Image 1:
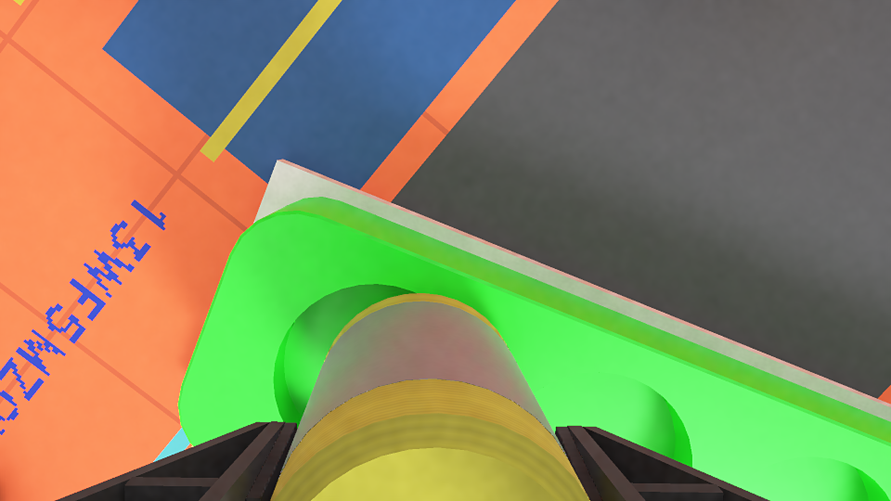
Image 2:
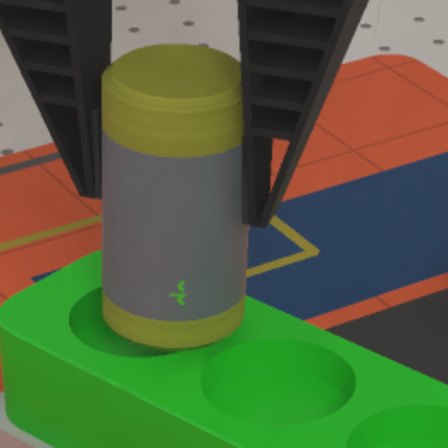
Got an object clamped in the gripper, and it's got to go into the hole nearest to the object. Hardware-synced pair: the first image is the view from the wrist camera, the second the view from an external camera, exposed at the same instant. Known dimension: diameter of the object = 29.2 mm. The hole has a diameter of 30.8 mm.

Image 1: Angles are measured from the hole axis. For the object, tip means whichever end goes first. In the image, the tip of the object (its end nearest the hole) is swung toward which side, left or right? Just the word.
left

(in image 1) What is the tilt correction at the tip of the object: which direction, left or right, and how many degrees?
Right, 2°

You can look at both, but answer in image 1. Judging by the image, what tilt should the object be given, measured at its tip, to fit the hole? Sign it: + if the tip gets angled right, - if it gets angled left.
2°

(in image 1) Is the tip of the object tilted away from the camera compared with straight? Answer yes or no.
yes

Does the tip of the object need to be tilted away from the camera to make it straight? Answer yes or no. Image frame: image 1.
no

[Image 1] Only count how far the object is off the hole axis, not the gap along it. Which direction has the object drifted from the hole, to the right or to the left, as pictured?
It has drifted to the right.

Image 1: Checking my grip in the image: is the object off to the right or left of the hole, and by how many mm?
Right, 6.7 mm
